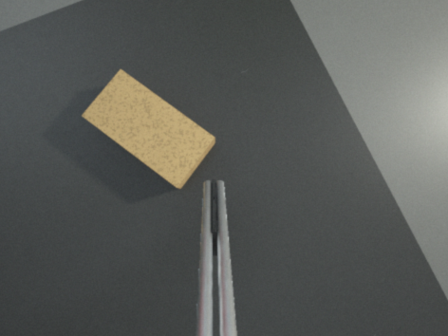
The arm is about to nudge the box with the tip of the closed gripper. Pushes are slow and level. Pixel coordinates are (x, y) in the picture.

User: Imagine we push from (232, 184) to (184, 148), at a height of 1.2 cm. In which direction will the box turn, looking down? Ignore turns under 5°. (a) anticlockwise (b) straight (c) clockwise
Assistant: b
